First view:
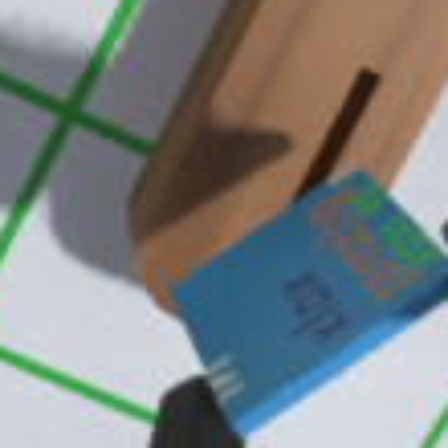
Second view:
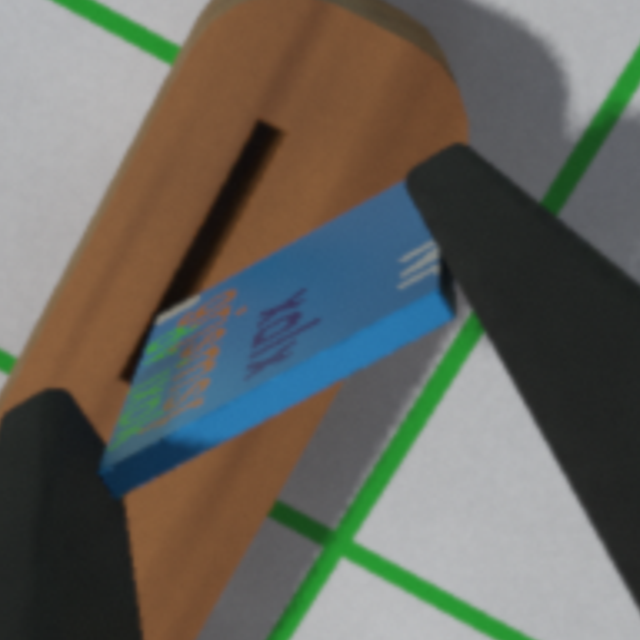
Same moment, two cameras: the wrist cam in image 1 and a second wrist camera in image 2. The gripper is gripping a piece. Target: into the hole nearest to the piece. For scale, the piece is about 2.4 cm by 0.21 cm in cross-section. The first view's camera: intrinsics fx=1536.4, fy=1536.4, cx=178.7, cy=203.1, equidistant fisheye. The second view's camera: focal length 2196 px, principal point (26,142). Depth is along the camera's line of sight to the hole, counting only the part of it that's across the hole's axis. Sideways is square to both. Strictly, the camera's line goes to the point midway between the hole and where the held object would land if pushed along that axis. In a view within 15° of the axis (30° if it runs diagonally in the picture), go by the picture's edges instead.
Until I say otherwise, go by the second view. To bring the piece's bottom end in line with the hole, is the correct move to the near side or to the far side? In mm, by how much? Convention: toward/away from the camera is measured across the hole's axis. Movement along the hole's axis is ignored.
3.8 mm to the far side

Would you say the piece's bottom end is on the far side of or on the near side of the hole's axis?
near side

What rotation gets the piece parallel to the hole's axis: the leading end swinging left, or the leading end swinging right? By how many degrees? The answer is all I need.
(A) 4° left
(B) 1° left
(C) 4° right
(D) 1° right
A

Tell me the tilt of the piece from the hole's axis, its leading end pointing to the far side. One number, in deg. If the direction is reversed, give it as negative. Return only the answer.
-1

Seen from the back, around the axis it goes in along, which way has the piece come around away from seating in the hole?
Clockwise

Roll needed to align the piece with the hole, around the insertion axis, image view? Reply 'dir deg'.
ccw 31

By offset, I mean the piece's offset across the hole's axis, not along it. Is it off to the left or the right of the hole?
right

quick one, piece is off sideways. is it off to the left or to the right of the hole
to the right
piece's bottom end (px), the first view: (265,231)
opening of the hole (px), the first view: (321,168)
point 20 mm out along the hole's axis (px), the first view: (361,230)
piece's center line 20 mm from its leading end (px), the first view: (315,303)
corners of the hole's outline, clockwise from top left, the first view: (362,67), (381,76), (280,266), (262,258)
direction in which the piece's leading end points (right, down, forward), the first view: [-0.18, -0.32, 0.93]
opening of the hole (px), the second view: (201,258)
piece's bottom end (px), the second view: (302,251)
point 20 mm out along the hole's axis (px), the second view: (190,335)
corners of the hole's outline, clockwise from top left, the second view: (259,119), (286,133), (144,392), (118,379)
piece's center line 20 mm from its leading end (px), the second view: (285,336)
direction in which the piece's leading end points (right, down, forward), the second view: [0.18, -0.23, 0.96]
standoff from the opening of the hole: 9.8 mm
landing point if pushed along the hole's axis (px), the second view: (301,218)
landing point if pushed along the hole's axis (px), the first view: (251,201)

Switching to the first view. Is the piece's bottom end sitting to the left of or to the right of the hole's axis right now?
left

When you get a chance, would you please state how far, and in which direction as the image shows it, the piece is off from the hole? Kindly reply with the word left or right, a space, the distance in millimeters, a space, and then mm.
left 8.5 mm
